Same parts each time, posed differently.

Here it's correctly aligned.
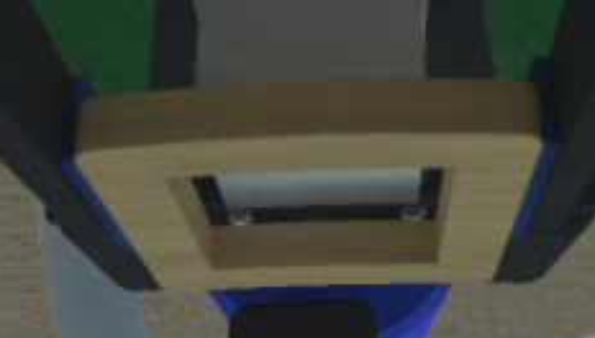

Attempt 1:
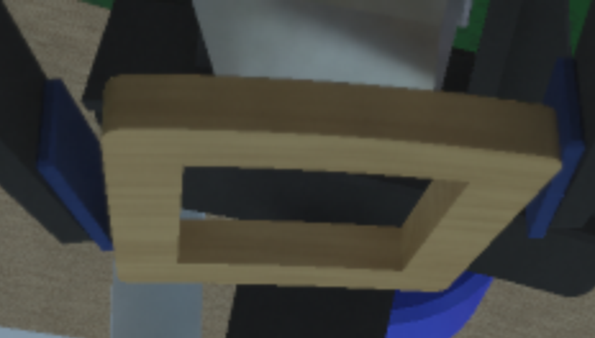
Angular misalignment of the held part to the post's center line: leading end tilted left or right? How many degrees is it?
14° left
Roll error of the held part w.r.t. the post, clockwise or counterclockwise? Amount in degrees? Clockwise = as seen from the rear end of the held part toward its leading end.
12° clockwise
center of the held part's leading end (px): (307, 175)

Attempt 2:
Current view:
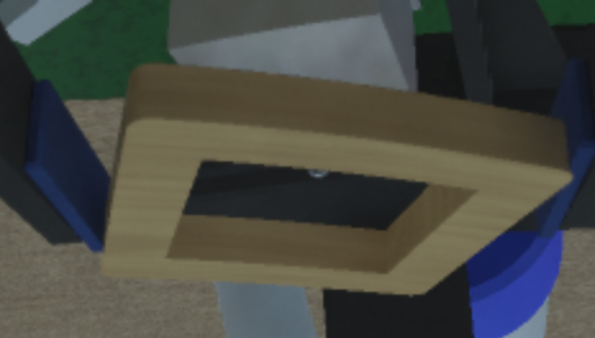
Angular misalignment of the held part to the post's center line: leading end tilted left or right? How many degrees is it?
0°
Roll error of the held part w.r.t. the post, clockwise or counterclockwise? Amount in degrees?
31° clockwise
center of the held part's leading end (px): (308, 175)

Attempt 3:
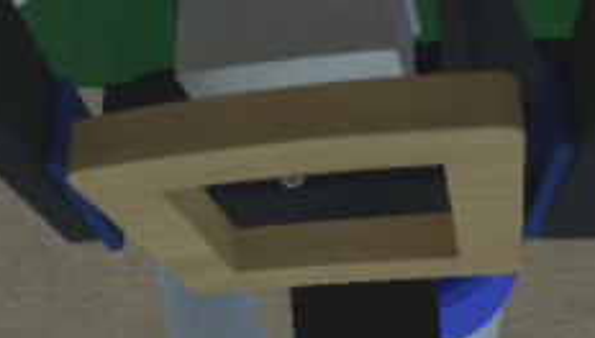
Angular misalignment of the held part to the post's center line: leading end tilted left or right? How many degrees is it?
0°
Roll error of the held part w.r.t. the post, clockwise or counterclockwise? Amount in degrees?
0°
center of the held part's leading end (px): (323, 175)

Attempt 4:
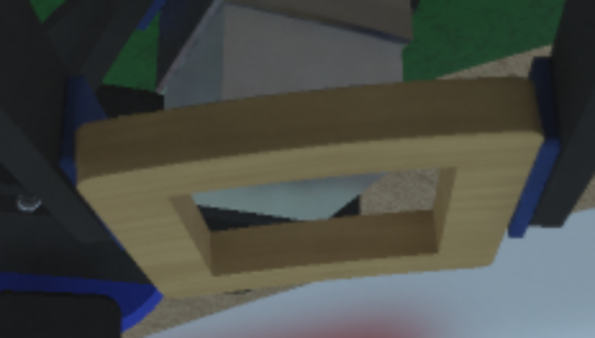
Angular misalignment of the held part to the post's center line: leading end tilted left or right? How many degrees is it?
5° left
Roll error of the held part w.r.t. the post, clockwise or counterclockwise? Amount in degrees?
29° counterclockwise
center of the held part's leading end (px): (314, 177)
